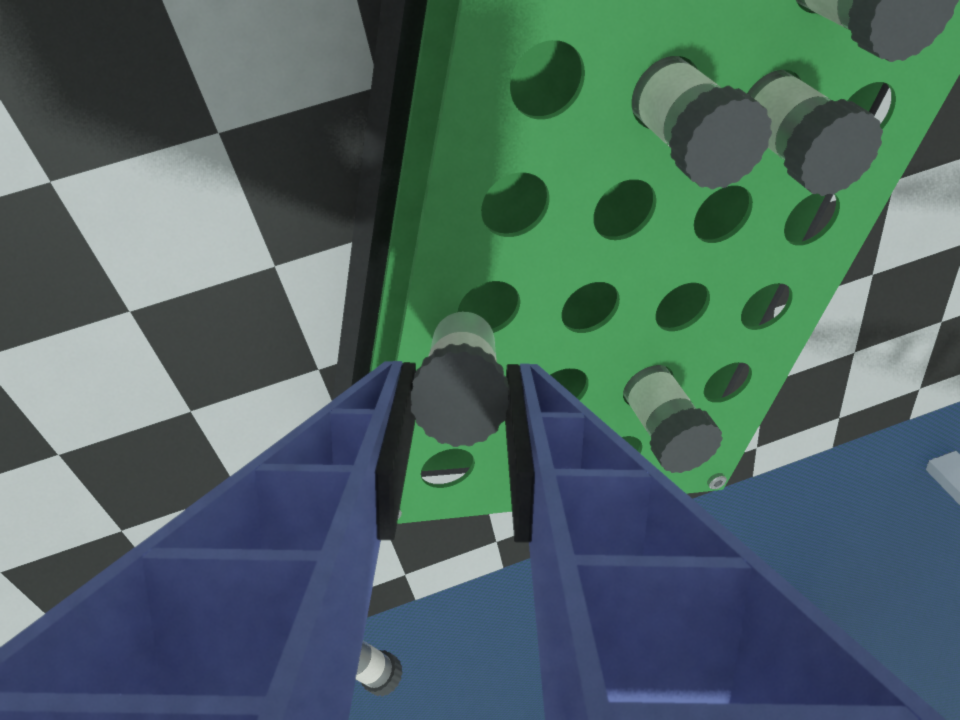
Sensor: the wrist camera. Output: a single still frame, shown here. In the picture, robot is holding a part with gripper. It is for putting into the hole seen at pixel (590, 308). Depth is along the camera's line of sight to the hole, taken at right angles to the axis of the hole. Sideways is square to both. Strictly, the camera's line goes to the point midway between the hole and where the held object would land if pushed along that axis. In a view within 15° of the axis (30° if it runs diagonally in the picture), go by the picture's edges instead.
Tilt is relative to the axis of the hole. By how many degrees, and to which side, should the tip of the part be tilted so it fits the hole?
3° to the left
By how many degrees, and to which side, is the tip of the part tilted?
3° to the right
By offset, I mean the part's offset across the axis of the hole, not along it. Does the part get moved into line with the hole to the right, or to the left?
right
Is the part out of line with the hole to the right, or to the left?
left
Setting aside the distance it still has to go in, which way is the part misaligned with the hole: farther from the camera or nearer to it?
Nearer
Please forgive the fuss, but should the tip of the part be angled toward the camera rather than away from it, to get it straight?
Yes
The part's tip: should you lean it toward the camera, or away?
toward
